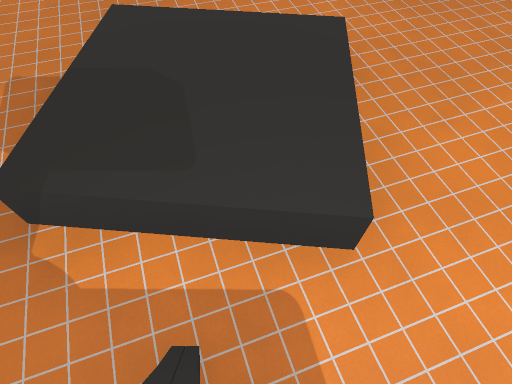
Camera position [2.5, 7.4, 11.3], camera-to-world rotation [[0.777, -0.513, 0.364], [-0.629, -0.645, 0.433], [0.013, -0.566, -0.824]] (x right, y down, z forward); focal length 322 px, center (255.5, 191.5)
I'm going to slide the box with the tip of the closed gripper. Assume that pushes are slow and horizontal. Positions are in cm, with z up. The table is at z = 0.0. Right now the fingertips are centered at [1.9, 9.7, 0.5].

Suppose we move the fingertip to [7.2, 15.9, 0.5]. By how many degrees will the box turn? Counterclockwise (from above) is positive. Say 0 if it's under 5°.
0

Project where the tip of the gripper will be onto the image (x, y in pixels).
[214, 152]
